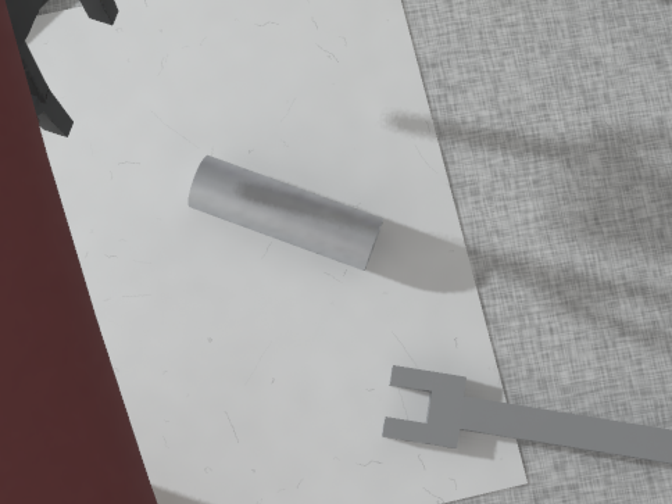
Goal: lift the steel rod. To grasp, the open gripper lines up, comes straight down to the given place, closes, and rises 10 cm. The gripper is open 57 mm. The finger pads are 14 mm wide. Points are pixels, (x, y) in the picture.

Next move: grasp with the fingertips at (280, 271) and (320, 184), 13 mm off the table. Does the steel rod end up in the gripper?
Yes.
